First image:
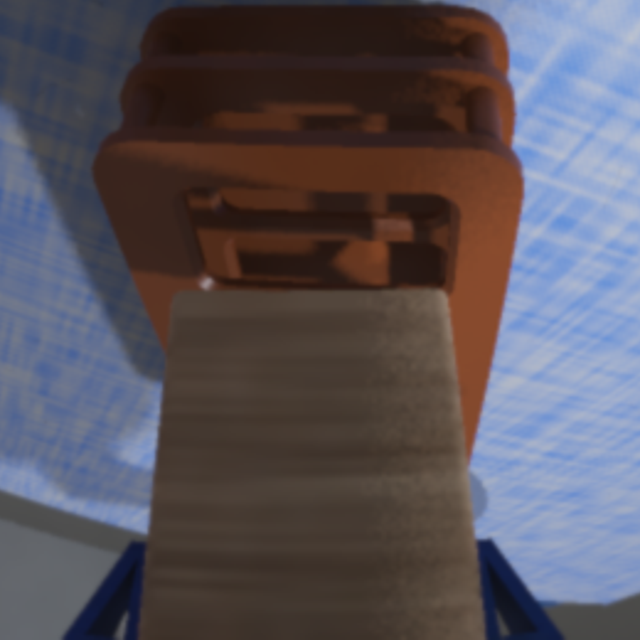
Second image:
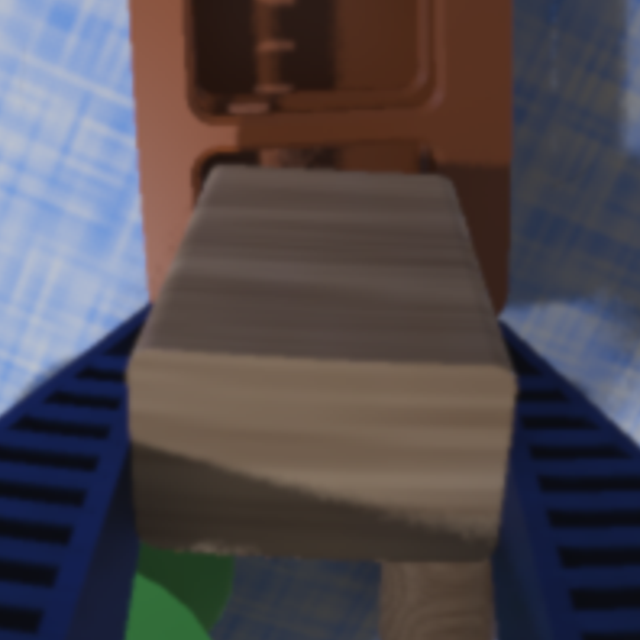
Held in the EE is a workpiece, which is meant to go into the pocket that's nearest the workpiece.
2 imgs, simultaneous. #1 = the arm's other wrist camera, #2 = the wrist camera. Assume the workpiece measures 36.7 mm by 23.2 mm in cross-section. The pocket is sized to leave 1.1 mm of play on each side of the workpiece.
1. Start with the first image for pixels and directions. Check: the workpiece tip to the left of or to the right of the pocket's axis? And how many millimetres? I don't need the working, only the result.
Right, 0.2 mm
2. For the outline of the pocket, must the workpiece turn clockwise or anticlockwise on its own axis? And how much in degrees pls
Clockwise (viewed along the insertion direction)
Anticlockwise, 4°
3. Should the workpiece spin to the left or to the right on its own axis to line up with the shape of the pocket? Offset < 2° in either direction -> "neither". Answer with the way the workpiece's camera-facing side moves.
Left
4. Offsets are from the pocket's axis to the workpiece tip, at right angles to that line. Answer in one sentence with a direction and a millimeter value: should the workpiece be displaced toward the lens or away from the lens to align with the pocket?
It should be displaced 1.6 mm toward the lens.
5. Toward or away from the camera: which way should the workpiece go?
Toward the camera
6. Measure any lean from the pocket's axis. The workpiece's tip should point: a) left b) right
b
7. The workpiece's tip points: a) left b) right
a
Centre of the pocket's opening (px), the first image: (318, 251)
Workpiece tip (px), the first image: (310, 335)
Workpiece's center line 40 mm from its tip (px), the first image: (311, 613)
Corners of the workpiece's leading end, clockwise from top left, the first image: (170, 289), (449, 286), (429, 369), (190, 371)
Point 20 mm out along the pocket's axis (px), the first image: (304, 367)
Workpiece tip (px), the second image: (328, 243)
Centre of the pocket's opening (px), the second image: (321, 224)
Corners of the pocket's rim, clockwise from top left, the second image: (197, 154), (437, 143), (437, 287), (207, 301)
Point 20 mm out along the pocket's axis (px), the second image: (332, 268)
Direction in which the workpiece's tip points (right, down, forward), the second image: [-0.04, -0.17, 0.98]
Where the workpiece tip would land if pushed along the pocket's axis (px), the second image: (320, 214)
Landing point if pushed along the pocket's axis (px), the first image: (319, 257)
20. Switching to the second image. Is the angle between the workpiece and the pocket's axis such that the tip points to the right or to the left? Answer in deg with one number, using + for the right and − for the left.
6
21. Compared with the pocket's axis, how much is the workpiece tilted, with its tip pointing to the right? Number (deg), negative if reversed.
6
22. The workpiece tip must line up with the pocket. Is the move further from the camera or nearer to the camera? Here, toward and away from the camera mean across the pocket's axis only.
Further
